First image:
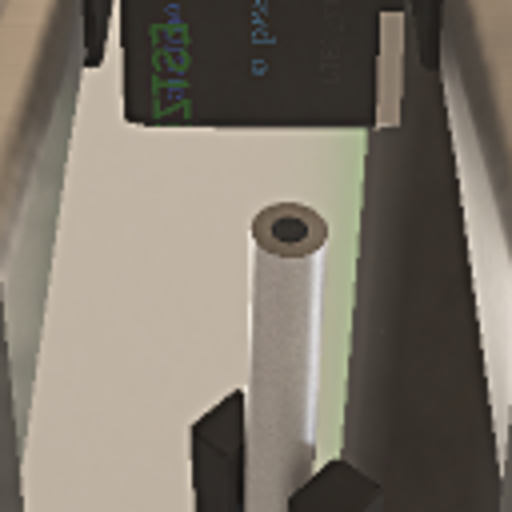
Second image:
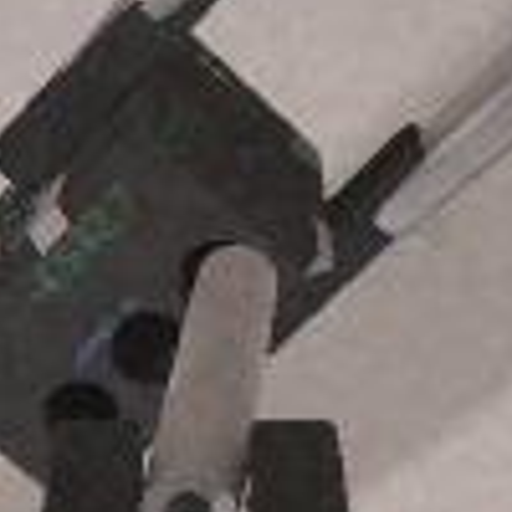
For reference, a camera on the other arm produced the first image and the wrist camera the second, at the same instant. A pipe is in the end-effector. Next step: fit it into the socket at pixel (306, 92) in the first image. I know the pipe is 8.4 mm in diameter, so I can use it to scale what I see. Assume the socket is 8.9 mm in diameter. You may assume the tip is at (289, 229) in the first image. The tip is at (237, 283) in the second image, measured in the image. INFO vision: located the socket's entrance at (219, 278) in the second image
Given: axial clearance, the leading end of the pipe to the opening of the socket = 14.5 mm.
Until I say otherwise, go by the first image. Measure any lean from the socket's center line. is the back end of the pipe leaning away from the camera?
yes
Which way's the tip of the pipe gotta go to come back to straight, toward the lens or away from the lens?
Away
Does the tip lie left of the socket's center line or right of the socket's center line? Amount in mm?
1.6 mm left
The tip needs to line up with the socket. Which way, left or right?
right
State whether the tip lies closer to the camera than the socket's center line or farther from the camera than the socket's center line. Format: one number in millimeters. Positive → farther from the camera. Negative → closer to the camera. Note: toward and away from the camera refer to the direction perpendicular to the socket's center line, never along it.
-4.9
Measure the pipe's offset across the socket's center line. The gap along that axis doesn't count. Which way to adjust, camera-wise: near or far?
Far.
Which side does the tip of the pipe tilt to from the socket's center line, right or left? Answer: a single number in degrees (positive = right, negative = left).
1
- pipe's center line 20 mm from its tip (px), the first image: (284, 358)
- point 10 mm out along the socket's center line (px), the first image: (304, 168)
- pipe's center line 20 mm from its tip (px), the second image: (219, 366)
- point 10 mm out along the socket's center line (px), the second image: (217, 310)
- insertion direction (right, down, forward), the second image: [0.05, -0.41, 0.91]
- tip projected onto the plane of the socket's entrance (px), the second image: (237, 238)
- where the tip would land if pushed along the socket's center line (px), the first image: (290, 118)
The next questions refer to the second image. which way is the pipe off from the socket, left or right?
right
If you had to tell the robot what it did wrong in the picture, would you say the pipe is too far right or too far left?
I'd say it's too far right.
